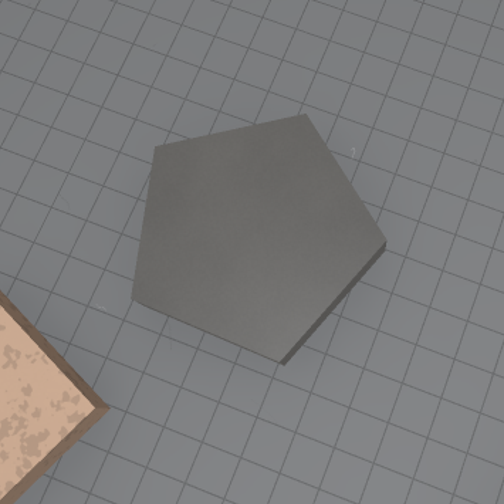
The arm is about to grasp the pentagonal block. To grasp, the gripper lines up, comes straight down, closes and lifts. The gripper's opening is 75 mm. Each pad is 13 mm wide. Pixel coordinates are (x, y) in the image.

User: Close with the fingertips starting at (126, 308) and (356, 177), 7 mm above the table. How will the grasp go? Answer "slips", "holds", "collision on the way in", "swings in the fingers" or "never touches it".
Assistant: holds
